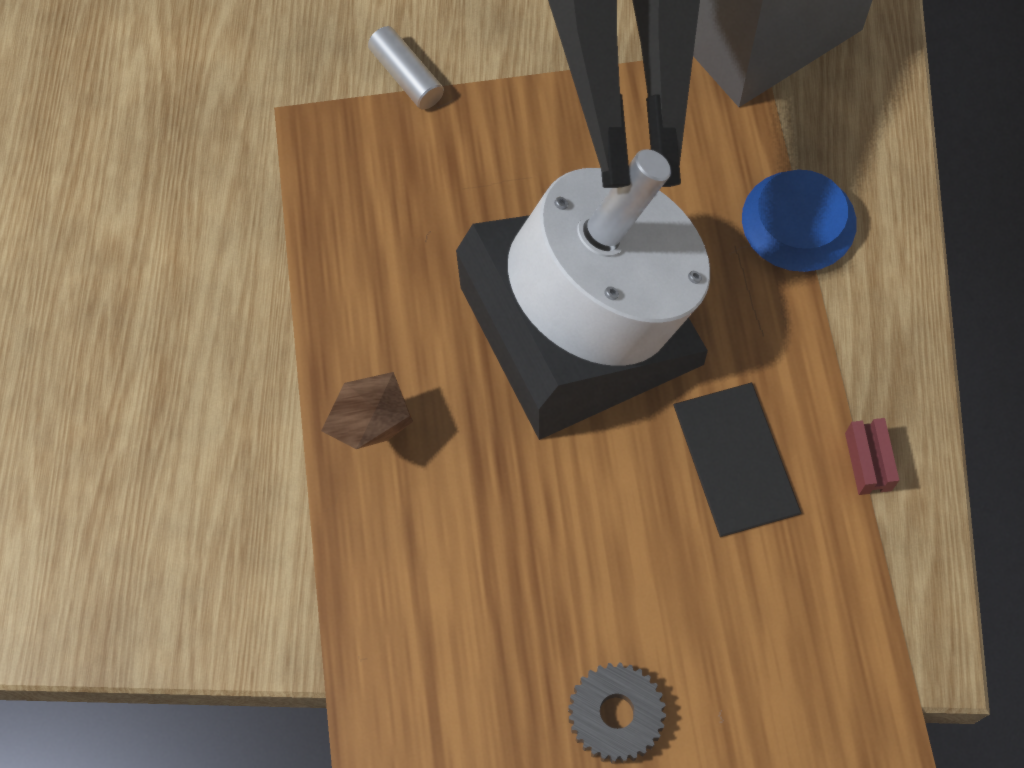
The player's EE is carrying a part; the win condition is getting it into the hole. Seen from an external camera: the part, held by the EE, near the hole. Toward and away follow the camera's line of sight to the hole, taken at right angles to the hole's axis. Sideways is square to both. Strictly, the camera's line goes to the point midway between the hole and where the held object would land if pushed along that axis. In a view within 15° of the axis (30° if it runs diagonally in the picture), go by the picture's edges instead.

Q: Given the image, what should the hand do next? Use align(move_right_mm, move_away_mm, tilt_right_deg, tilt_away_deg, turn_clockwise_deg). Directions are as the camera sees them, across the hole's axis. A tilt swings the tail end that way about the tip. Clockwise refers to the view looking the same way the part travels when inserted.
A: align(0.0, 0.1, 0, 0, 0)
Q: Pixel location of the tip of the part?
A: (603, 231)
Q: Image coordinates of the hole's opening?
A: (601, 234)
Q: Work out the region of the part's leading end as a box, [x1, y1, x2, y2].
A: [588, 218, 618, 245]
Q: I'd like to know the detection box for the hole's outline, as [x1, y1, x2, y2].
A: [584, 218, 618, 250]
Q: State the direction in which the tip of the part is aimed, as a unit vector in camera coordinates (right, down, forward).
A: [-0.40, 0.52, 0.75]
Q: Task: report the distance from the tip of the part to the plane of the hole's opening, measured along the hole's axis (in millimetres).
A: 2
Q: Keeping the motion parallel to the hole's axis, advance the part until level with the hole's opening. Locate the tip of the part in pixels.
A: (601, 234)
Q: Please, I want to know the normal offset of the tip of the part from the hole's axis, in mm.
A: 0
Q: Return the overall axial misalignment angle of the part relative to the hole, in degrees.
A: 0
